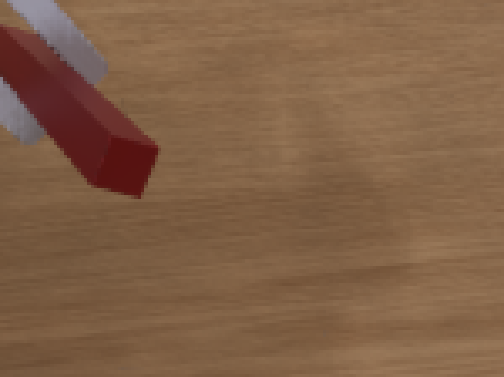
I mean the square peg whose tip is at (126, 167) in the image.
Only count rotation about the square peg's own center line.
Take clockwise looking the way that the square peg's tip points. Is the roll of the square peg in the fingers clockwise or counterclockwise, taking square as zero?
clockwise

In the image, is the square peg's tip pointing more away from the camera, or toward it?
toward

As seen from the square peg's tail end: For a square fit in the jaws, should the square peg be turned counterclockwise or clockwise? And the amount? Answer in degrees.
counterclockwise, 28°

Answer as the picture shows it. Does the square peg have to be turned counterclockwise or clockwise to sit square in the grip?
clockwise
